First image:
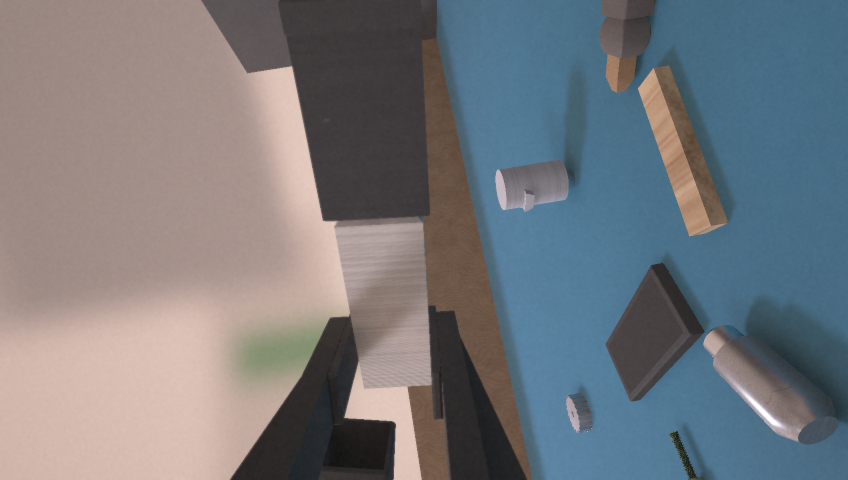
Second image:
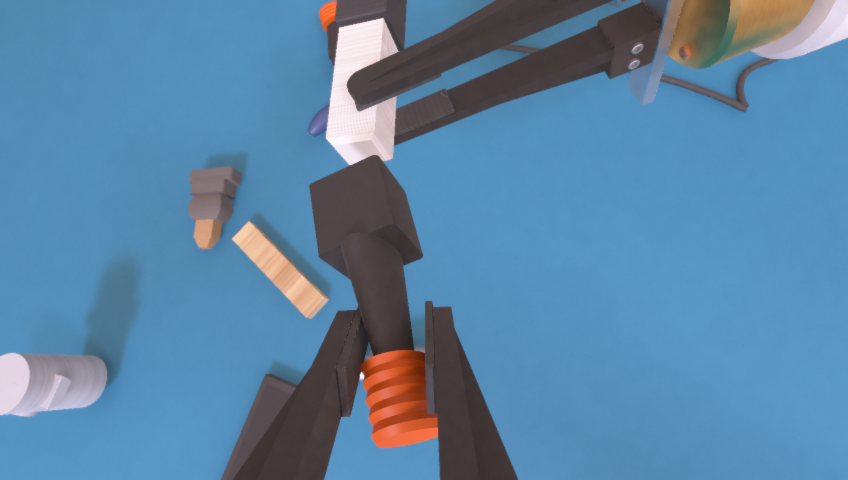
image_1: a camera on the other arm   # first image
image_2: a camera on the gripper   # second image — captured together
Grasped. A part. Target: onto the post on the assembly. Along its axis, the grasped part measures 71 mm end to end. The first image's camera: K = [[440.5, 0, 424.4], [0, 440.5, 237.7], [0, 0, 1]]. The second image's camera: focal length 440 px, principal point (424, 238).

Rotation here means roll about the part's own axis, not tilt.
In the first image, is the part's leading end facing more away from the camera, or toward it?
Toward
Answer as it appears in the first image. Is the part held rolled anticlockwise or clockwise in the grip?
Clockwise
